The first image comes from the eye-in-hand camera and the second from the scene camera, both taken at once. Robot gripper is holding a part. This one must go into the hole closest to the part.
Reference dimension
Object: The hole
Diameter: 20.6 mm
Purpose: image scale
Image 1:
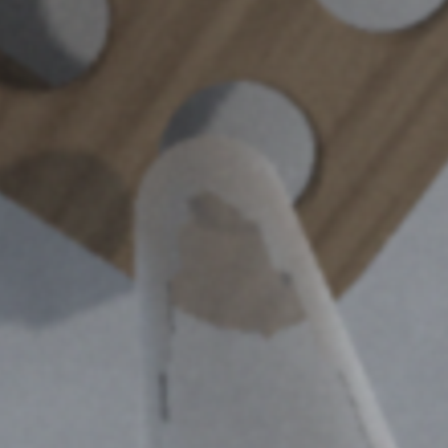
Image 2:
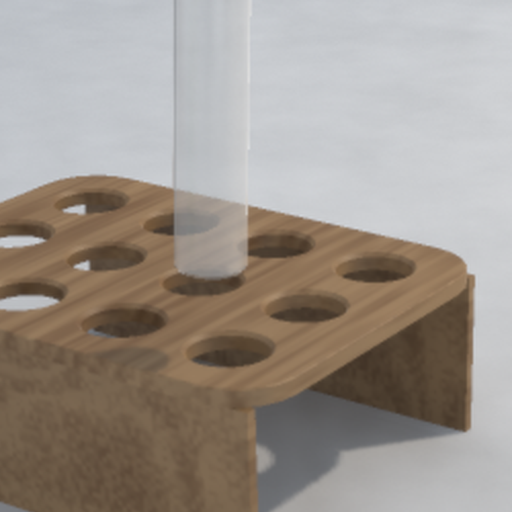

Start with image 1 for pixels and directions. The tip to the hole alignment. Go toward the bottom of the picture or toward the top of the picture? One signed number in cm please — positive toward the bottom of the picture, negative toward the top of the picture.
-0.01
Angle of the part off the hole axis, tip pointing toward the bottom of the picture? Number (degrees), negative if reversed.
1
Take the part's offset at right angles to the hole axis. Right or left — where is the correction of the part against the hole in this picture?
Right
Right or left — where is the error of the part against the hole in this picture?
Left
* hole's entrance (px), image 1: (237, 161)
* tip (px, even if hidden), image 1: (211, 206)
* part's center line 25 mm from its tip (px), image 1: (225, 272)
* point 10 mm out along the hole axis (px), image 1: (240, 181)
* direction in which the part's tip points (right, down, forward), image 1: [-0.11, -0.28, 0.95]
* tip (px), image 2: (210, 268)
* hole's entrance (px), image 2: (228, 348)
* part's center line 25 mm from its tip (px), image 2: (210, 165)
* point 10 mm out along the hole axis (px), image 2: (227, 309)
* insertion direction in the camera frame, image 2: [-0.01, 0.89, 0.45]
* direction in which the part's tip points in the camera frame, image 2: [-0.05, 0.90, 0.43]
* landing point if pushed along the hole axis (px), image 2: (213, 348)
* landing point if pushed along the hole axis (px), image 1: (209, 162)
